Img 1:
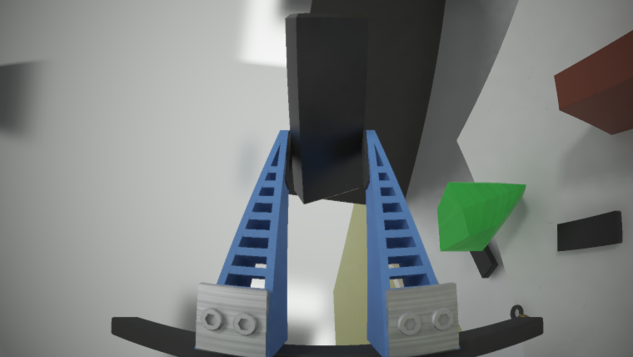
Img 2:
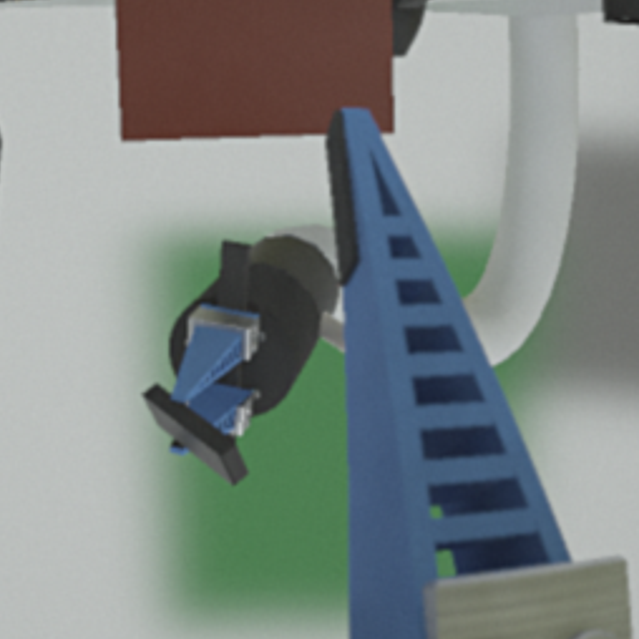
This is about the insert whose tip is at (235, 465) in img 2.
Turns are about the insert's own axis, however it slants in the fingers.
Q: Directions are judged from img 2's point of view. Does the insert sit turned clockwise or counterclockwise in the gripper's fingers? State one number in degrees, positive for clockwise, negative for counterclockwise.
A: -26
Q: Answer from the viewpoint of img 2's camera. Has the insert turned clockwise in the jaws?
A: no
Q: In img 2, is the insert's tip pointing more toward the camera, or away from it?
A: toward
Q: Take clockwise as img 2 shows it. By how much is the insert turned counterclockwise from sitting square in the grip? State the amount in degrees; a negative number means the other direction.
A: 26
